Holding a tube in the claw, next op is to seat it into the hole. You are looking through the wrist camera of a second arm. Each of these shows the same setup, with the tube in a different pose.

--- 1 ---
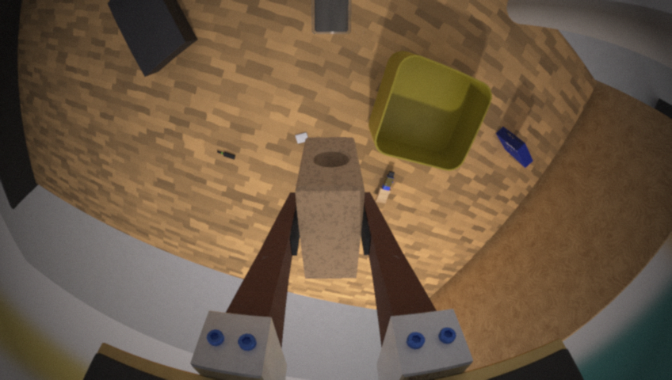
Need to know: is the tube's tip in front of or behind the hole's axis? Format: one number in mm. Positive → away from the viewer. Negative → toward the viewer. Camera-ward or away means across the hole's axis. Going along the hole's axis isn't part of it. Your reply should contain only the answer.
0.0
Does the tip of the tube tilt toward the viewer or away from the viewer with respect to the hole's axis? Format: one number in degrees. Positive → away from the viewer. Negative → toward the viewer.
0

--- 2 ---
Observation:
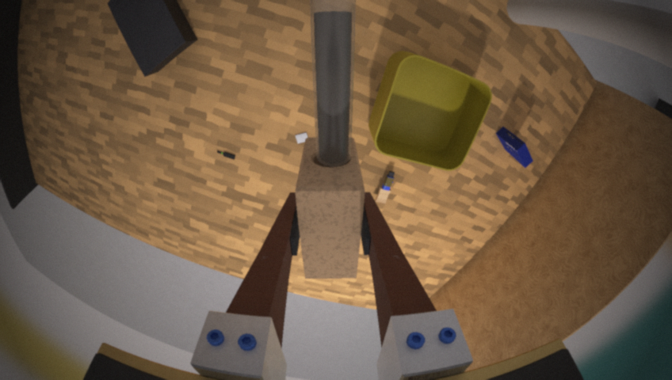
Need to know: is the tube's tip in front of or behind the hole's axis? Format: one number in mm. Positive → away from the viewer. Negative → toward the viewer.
-2.6
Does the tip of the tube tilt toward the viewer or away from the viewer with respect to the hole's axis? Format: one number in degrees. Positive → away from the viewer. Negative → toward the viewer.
9

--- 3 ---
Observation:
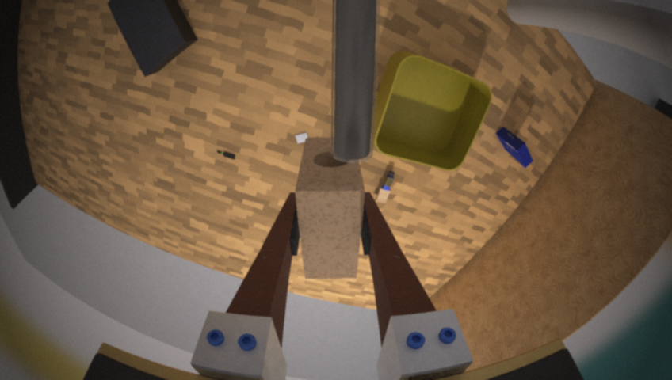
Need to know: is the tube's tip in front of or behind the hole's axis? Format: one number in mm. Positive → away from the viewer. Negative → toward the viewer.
-22.6
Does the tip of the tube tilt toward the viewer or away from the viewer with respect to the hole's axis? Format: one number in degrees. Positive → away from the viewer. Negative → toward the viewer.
-5

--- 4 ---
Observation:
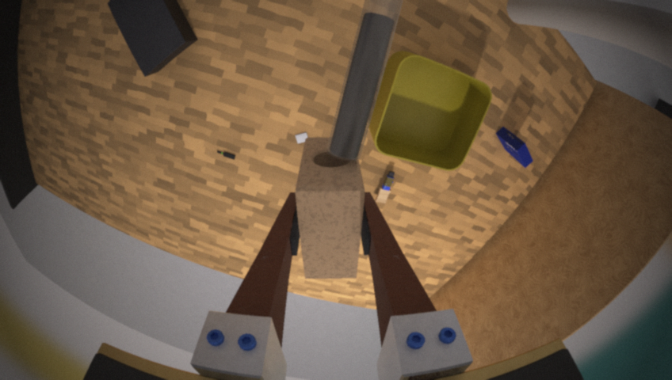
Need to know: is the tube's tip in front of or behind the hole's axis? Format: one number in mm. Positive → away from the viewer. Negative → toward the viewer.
-3.6
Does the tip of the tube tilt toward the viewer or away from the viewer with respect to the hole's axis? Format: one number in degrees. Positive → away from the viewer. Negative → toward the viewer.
-10

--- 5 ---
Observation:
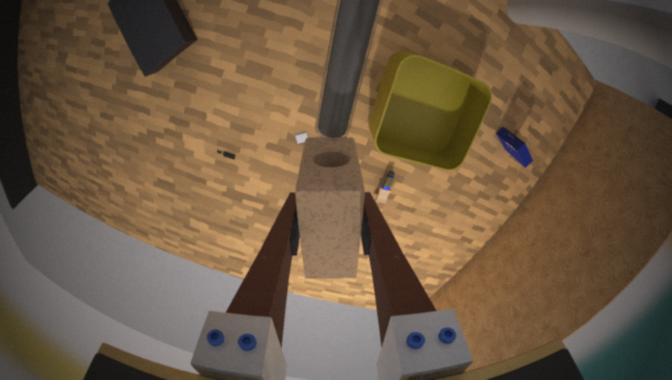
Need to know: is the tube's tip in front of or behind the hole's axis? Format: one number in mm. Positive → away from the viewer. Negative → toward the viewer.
2.2
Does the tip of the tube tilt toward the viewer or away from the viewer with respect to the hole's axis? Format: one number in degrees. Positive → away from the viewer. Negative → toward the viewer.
14

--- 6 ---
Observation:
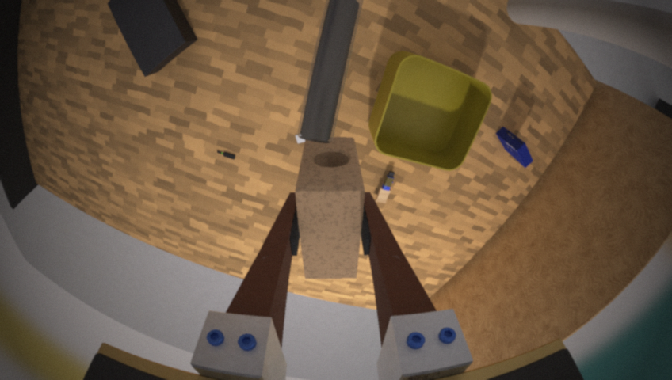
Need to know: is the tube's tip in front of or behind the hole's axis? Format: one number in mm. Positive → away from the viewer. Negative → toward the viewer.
-5.1
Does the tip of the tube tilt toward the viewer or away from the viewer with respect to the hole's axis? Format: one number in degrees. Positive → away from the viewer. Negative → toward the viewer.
-16
